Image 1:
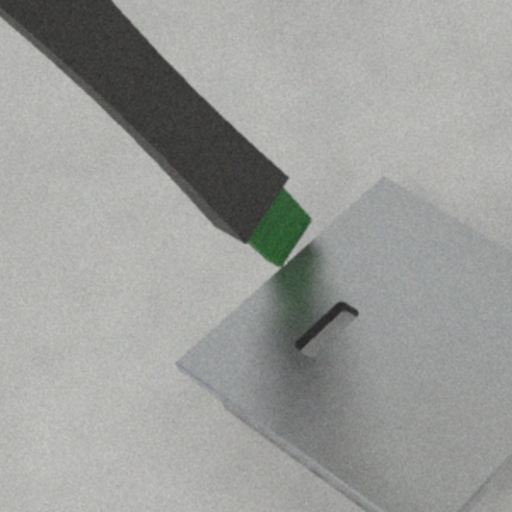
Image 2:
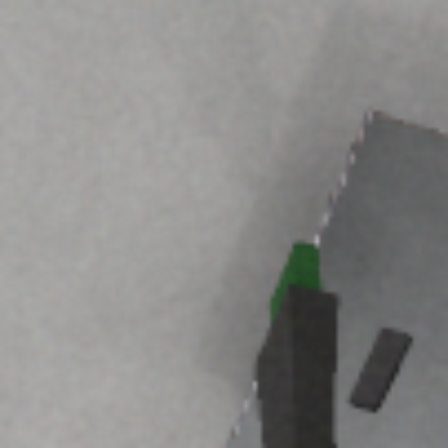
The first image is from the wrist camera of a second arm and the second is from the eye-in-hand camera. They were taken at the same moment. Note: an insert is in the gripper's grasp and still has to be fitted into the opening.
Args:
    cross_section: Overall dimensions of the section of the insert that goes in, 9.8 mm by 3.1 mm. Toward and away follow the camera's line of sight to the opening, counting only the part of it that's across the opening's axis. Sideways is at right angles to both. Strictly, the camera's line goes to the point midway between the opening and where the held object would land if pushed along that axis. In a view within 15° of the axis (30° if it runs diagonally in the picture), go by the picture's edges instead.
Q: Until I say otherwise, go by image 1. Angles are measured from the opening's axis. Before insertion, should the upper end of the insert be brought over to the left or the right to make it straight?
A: right

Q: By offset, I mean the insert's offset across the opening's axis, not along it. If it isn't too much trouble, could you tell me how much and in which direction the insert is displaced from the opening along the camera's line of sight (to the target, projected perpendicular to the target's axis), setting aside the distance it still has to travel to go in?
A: 18.1 mm away from the camera

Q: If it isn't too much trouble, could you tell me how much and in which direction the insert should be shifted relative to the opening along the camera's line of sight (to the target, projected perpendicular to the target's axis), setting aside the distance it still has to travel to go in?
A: 18.1 mm toward the camera

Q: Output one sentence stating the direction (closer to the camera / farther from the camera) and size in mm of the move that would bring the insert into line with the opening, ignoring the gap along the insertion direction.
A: Move it 18.1 mm closer to the camera.

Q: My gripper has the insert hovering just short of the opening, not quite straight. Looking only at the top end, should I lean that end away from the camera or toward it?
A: Away from the camera.

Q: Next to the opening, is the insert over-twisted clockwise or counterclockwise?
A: counterclockwise

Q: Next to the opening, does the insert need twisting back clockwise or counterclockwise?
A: clockwise

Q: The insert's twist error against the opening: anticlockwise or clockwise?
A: The twist error is anticlockwise.
